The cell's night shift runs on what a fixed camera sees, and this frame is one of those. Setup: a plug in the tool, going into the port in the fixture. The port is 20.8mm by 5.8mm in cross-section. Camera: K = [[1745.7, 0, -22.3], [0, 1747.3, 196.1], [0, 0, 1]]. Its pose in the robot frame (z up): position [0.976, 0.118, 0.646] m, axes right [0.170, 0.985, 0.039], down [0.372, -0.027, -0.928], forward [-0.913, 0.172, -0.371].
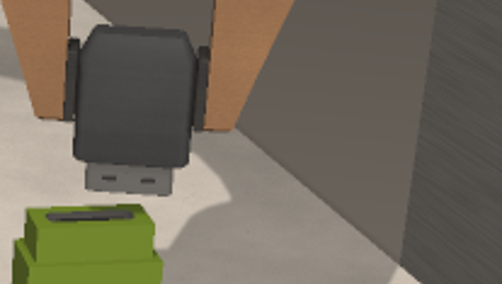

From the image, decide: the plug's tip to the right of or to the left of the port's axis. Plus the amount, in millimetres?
right, 8.2 mm
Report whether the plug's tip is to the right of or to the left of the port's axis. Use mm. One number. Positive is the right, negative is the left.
8.2
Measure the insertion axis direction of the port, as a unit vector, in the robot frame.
[0.00, 0.00, -1.00]
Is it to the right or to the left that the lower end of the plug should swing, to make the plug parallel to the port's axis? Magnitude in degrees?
0.0 deg
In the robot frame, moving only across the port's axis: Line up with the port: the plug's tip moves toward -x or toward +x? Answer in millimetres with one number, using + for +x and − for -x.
0.0
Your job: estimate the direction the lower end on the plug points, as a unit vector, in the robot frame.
[0.00, 0.00, -1.00]
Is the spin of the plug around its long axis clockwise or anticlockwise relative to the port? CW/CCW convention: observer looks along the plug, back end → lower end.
clockwise
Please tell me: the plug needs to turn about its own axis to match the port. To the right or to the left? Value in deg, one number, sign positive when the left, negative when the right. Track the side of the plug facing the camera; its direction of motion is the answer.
-17.0
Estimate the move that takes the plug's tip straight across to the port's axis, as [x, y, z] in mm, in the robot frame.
[0.0, -8.5, 0.0]
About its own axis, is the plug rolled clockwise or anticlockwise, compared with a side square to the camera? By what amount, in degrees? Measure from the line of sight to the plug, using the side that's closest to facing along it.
anticlockwise, 0.1 deg
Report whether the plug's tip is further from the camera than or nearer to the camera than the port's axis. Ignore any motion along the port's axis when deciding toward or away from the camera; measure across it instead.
further
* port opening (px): (90, 216)
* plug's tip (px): (128, 190)
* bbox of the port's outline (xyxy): [45, 209, 134, 222]
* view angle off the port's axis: 67.8 deg
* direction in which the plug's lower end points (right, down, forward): [-0.04, 0.93, 0.37]
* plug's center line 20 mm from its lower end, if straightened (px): (134, 107)
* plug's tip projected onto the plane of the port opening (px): (126, 214)
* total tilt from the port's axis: 0.0 deg
